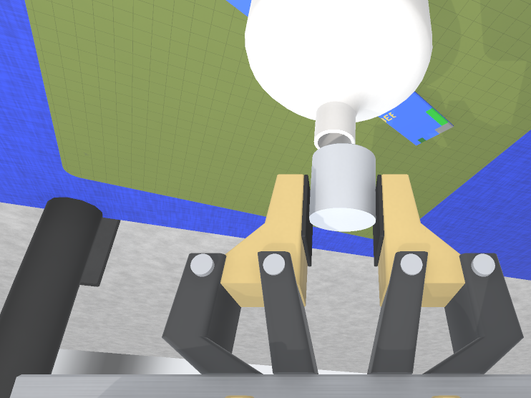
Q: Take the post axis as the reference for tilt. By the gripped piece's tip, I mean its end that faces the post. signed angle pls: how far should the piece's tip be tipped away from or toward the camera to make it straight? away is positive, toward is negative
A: +7°

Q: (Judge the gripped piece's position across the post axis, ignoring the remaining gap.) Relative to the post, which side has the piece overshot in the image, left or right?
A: Right

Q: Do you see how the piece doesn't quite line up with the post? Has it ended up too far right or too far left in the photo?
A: It's ended up too far right.

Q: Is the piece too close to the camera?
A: No.

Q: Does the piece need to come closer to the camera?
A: Yes.
